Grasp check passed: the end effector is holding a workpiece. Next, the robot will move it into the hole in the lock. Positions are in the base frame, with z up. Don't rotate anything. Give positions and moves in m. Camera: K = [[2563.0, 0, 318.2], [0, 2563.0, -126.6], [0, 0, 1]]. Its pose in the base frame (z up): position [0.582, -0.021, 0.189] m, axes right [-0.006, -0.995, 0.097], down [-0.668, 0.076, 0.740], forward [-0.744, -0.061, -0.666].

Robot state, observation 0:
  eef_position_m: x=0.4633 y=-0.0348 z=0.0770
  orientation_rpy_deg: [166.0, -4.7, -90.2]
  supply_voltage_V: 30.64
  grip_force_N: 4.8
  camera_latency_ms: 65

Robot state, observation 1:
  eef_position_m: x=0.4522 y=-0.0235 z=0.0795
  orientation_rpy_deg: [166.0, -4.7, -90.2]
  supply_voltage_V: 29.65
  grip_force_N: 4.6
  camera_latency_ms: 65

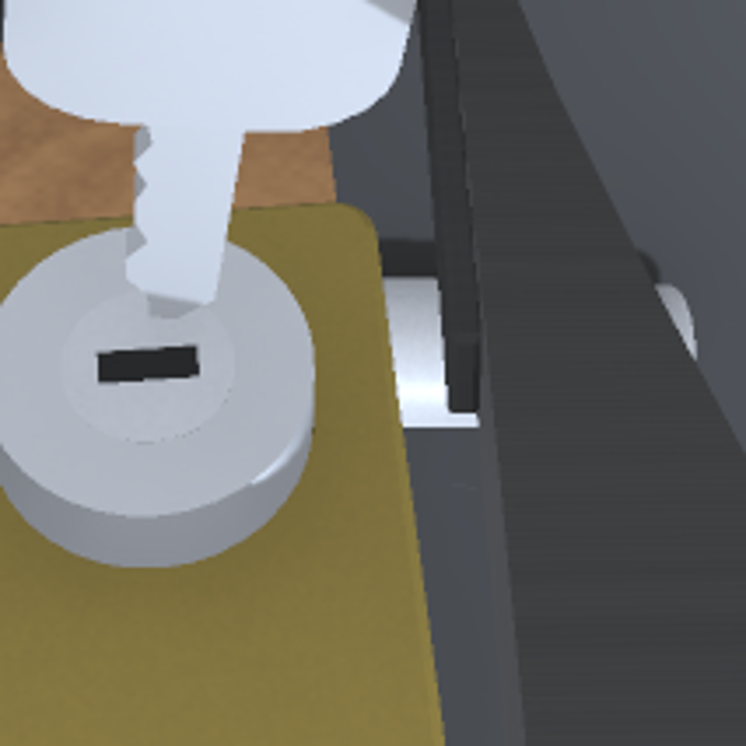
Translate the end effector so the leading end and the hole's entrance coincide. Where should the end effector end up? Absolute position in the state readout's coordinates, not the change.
x=0.4497 y=-0.0220 z=0.0832

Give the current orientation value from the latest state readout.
[166.0, -4.7, -90.2]

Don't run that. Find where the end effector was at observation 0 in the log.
x=0.4633 y=-0.0348 z=0.0770

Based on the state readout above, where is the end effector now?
x=0.4522 y=-0.0235 z=0.0795

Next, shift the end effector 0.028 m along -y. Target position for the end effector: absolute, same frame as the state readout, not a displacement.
x=0.4522 y=-0.0515 z=0.0795
